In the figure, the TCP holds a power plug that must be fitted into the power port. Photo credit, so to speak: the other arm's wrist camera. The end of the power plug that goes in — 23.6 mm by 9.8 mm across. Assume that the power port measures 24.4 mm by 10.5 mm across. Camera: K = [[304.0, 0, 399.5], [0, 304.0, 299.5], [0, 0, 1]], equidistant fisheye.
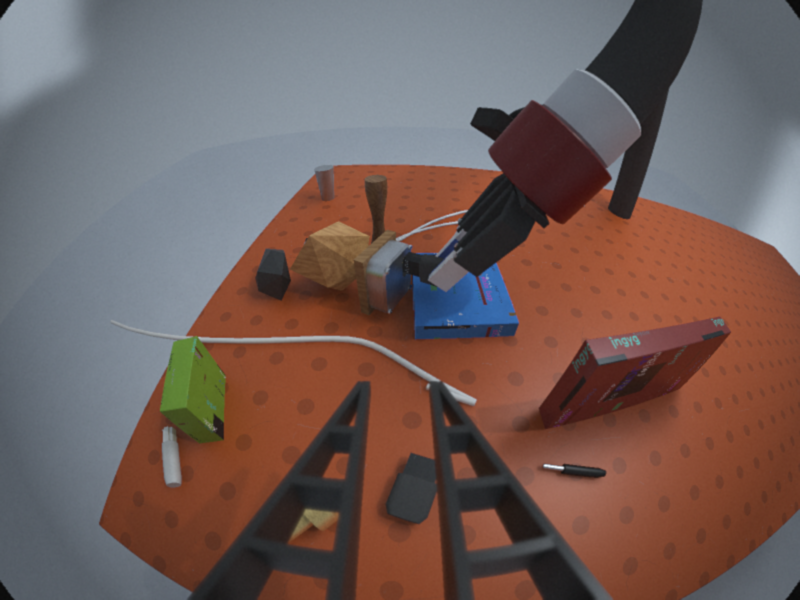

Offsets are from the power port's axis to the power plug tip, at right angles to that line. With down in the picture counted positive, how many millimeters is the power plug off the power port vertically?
-3.3 mm
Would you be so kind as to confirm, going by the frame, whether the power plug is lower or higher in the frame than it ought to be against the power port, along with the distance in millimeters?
Higher, 3.3 mm
